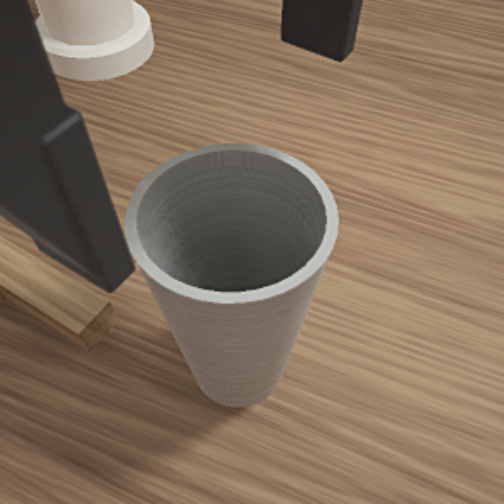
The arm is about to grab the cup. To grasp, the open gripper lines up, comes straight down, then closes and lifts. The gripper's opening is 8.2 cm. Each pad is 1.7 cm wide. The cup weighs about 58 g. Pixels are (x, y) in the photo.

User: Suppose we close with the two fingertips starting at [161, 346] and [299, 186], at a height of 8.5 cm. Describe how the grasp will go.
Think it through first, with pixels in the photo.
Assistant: Way in: clear.
The fingers overlap it by 2.0 cm from their tips.
Width at the pads: 6.2 cm
Once gripped, the pads press on it head-on.
Weight: about 58 g
Center of mass: [236, 310], 0.2 cm horizontally from the middle of where it's gripped
The pads can hold that.
Answer: It's held firmly, and lifts cleanly.
